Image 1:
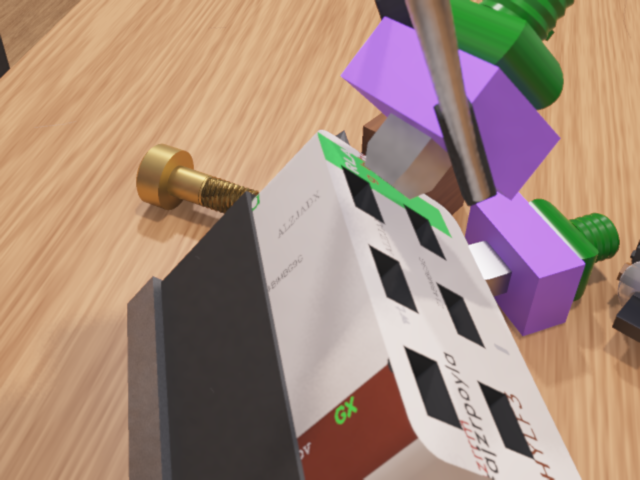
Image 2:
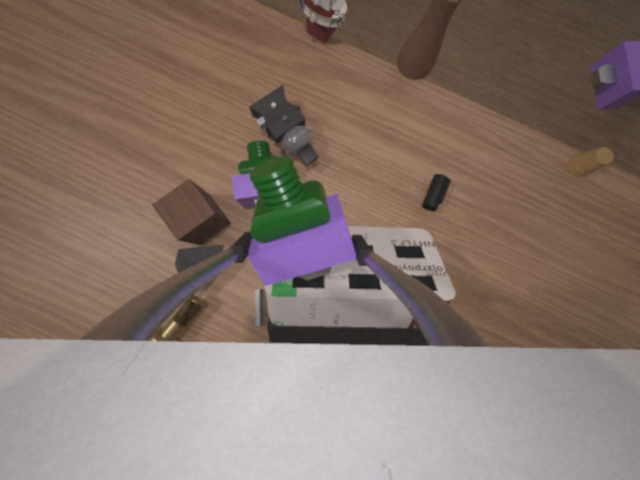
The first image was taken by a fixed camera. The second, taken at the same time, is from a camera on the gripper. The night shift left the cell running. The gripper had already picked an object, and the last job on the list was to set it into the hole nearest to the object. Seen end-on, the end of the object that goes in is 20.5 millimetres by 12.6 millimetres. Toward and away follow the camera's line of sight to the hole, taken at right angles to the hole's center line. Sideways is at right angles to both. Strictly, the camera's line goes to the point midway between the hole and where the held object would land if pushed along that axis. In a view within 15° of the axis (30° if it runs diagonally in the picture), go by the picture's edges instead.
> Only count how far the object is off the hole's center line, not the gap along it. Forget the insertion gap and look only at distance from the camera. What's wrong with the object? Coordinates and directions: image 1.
Too close to the camera.
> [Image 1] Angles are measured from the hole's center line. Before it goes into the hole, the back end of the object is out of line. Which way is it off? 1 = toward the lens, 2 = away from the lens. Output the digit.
2
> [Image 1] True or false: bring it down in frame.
False
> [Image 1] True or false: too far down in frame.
True
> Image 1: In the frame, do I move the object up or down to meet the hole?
up
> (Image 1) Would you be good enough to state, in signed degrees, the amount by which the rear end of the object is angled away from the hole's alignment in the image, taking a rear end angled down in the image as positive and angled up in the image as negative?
-8.4°
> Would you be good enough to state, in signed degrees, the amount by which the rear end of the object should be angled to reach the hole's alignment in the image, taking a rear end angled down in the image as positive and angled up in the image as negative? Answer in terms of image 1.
+8.4°
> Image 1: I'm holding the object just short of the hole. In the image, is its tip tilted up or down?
Down
